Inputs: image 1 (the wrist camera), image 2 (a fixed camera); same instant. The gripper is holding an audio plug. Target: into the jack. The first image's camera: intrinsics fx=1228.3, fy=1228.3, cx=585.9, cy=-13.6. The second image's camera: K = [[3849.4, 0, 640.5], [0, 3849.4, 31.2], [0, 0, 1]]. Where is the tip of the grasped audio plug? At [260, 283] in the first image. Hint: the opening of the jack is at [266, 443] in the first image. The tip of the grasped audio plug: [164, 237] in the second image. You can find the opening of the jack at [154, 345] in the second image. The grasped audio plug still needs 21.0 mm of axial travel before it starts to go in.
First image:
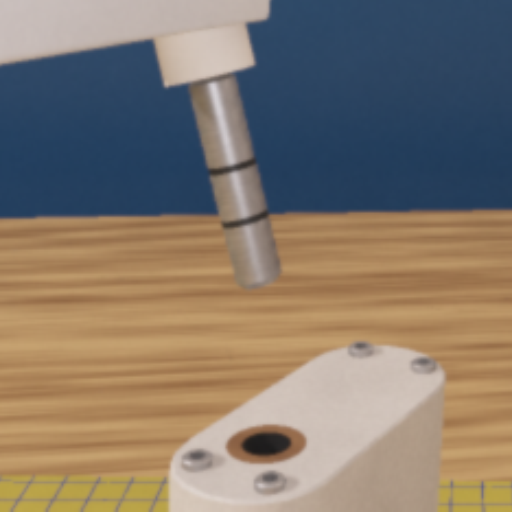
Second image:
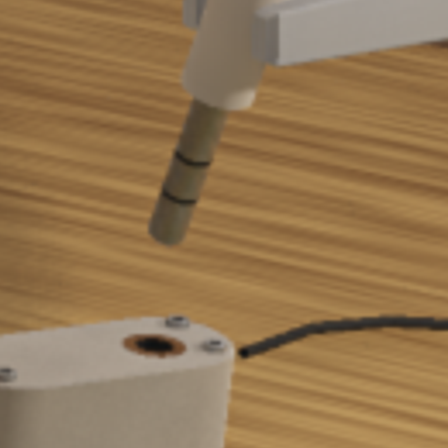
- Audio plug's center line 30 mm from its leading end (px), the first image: [210, 74]
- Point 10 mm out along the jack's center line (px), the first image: [269, 375]
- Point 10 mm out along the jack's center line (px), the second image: [161, 289]
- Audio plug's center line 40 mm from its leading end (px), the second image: [235, 36]
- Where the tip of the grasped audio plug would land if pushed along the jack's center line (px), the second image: [150, 356]
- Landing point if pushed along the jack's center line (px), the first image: [255, 426]

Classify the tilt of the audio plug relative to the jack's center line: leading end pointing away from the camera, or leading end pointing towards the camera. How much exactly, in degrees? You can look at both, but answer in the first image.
Towards, 9 degrees

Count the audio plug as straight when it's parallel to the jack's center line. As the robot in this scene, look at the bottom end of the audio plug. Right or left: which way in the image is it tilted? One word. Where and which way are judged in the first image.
right

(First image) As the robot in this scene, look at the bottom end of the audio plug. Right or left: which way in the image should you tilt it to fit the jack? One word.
left

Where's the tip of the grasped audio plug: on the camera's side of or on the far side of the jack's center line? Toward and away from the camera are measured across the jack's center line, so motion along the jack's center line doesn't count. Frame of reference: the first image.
Far side

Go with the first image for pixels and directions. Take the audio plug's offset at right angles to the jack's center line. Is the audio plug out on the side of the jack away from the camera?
Yes
